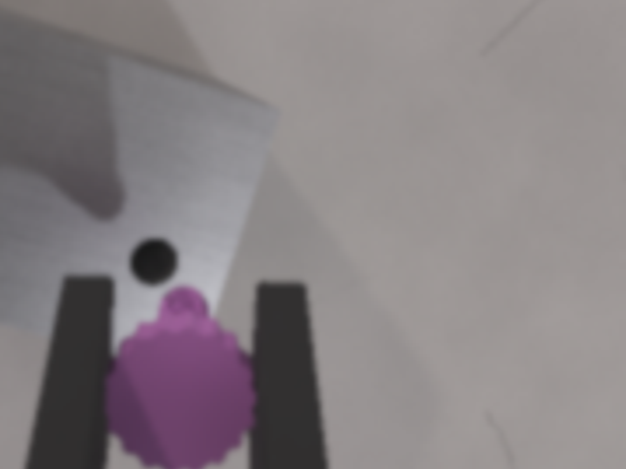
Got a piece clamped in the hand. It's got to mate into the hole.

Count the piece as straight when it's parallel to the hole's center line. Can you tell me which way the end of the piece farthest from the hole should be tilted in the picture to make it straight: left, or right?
Right
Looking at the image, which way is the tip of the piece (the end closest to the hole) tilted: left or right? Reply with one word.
right
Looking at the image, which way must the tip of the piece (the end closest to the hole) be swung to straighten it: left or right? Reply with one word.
left
